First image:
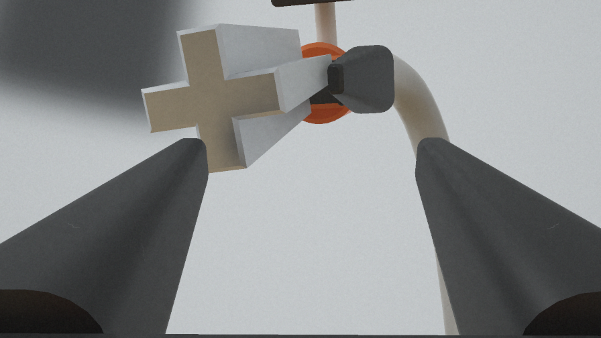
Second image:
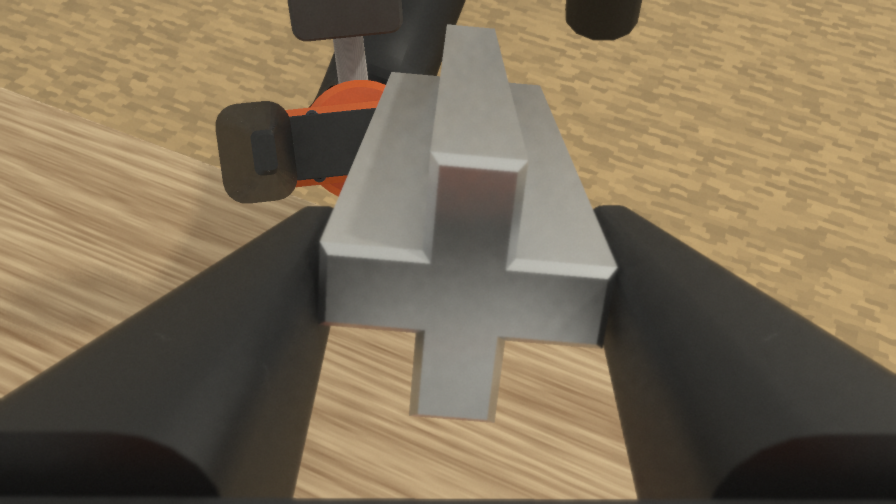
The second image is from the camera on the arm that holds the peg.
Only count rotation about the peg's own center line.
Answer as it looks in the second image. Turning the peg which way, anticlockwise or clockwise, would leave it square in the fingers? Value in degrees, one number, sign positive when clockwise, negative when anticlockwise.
-5
